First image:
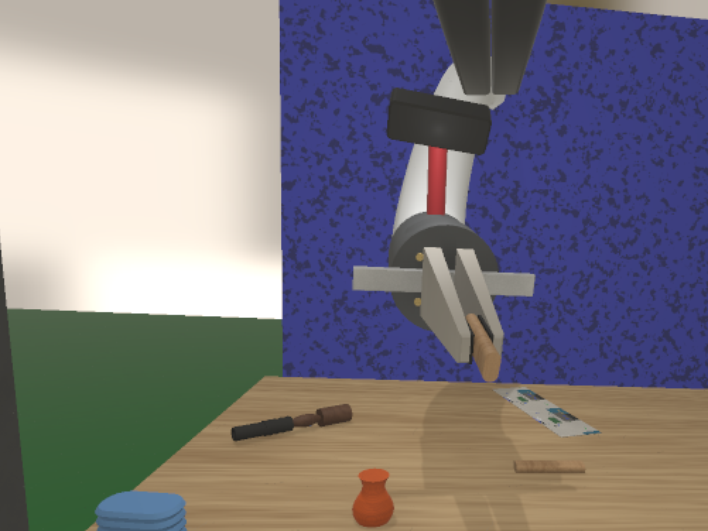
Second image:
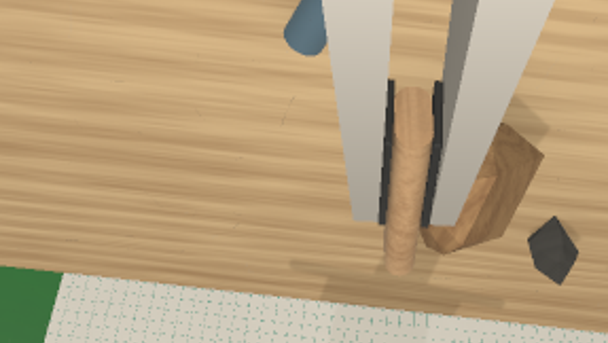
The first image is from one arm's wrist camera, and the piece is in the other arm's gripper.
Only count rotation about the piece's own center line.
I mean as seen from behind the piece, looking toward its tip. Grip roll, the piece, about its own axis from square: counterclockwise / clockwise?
Counterclockwise
